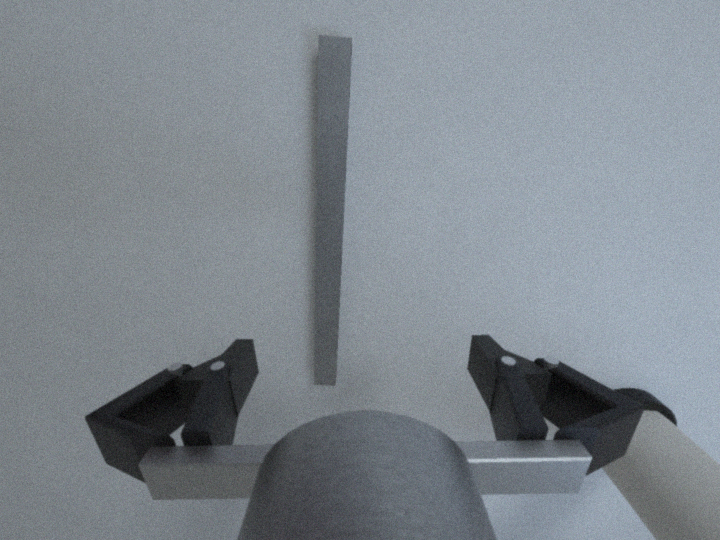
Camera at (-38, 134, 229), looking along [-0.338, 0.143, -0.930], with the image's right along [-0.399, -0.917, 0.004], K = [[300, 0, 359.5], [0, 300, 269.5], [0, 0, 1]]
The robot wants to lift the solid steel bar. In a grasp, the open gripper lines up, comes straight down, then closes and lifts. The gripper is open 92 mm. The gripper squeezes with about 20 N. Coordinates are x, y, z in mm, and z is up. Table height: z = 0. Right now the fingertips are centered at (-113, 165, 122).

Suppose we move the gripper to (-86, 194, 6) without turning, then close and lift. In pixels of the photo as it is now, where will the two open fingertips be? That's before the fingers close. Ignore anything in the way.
(254, 246) and (372, 243)

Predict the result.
It's held firmly, and lifts cleanly.

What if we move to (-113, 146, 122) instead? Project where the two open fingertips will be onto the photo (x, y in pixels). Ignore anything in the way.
(296, 341) and (514, 337)
